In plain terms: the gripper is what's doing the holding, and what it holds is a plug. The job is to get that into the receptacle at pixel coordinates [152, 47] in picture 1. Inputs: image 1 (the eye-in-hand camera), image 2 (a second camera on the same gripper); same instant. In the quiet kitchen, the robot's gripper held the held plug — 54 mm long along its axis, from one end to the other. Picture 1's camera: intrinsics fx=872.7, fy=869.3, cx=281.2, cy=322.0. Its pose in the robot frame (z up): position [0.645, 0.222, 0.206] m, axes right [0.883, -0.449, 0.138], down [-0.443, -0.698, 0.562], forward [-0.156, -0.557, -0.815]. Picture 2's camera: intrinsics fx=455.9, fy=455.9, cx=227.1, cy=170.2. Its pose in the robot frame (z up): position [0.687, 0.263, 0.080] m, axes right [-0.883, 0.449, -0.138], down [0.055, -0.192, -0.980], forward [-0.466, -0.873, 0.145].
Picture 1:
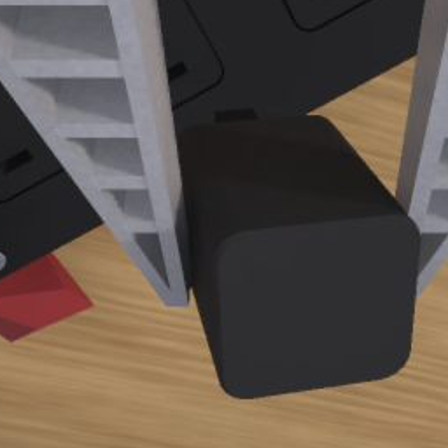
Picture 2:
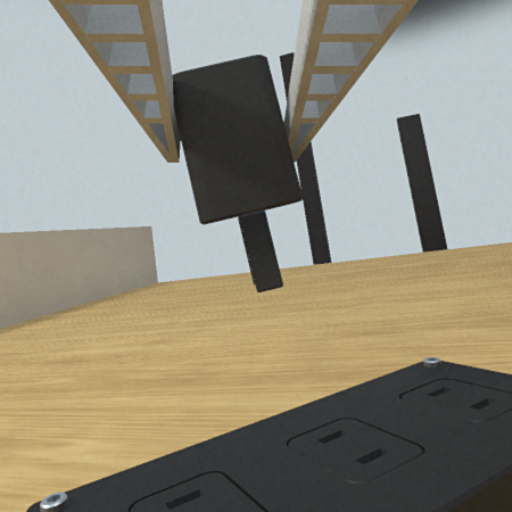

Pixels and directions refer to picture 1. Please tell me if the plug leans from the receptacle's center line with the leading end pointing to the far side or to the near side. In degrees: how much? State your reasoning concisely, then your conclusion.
Leading end at (234, 149)
50 mm back along its center line: (310, 296)
If it were straight, that would be at (272, 310)
The difference has a component of 7.9 px to the near side
At about 6.71 px/mm, that's 7.9 / 6.71 = 1.2 mm
Its rear end leans asin(1.2 / 50) = 1° that way, so its leading end points to the far side
So: 1° to the far side
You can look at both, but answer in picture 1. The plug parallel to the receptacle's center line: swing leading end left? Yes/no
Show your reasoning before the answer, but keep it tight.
Leading end at (234, 149)
50 mm back along its center line: (310, 296)
If it were straight, that would be at (272, 310)
The difference has a component of 39.1 px right
At about 8.09 px/mm, that's 39.1 / 8.09 = 4.8 mm
Its rear end leans asin(4.8 / 50) = 6° that way, so its leading end points left
So: no
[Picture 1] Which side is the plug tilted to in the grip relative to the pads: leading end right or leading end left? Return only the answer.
left
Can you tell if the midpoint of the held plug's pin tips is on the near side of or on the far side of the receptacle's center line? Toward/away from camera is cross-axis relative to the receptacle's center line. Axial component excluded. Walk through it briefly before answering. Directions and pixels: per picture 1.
Picture 1: leading end at (234, 149), receptacle at (152, 47)
Picture 2: leading end at (267, 286), receptacle at (351, 445)
Let g be the gap along the axis, d the offset away from picture 1's camera, and s the offset to the right in picture 1
s ≈ 12.0 mm
In picture 1 it looks 16.7 mm out along the axis: 0.29 g + 0.95 d - 0.11 s = 16.7
In picture 2 it looks 34.5 mm out along the axis: 0.91 g + 0.39 d - 0.11 s = 34.5
Solving: g = 35.9 mm, d = 8.0 mm
So: far side
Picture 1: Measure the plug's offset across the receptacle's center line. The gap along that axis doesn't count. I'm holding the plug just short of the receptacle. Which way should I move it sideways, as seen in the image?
Left.
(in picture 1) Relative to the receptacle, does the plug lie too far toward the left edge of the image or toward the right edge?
It lies too far toward the right edge.
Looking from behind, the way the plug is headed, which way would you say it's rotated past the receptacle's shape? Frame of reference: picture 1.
Clockwise.
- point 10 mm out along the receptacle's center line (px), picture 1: (153, 64)
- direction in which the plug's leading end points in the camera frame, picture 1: [-0.23, -0.53, 0.82]
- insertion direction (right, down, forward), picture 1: [-0.14, -0.56, 0.82]
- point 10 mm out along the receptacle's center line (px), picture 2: (343, 398)
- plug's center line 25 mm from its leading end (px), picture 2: (244, 187)
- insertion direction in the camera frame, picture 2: [0.14, 0.98, -0.15]
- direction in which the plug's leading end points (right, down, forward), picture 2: [0.23, 0.97, -0.11]
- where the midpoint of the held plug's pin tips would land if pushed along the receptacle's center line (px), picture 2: (290, 440)
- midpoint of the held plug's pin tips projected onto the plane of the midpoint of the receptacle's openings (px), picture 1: (218, 79)
